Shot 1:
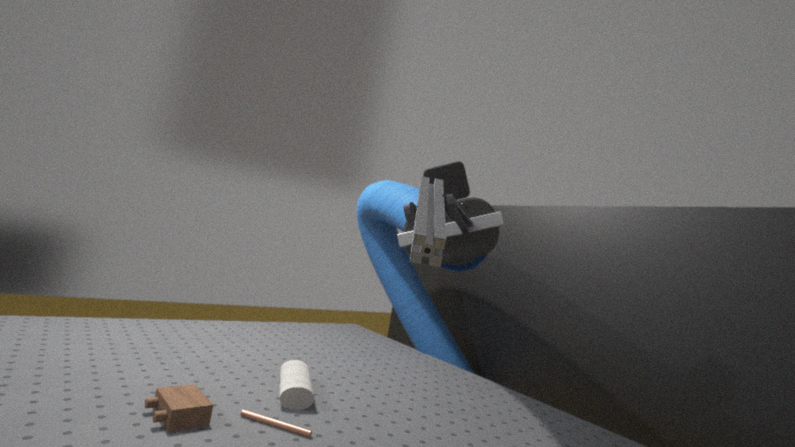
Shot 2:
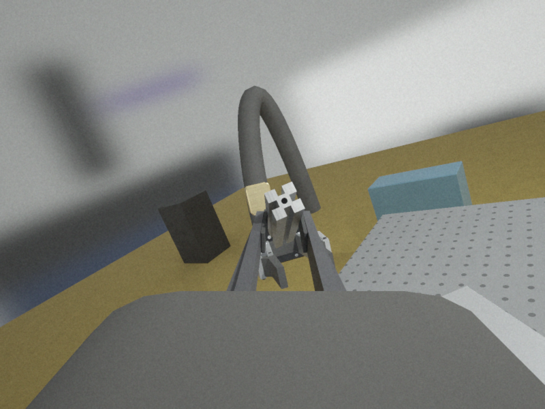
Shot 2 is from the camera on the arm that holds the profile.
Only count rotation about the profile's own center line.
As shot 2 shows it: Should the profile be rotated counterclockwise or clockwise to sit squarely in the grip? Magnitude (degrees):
24° clockwise

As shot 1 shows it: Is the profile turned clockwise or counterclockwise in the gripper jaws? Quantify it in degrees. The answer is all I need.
24° clockwise

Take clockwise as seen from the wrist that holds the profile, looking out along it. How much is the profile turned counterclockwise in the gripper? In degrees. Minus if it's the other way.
24
